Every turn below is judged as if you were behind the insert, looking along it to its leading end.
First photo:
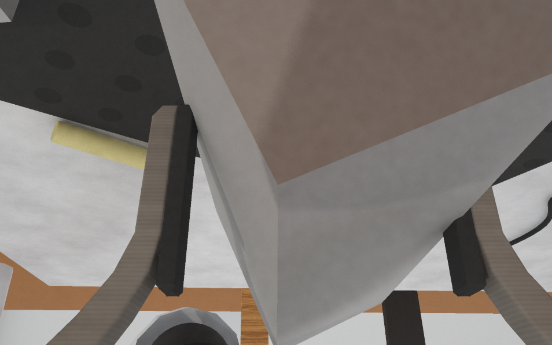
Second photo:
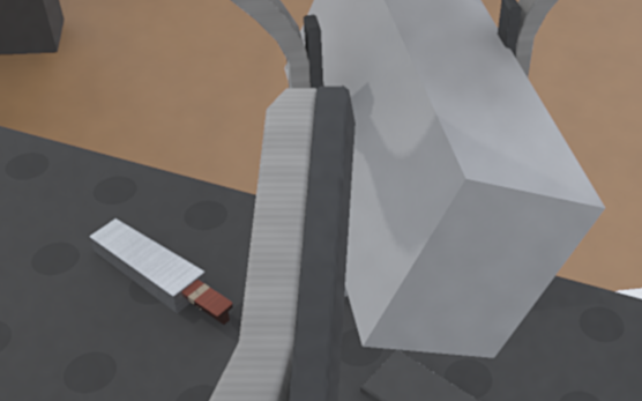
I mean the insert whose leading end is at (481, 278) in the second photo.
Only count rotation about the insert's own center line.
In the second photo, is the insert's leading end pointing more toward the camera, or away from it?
Toward

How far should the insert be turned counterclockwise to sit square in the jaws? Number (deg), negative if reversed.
-24
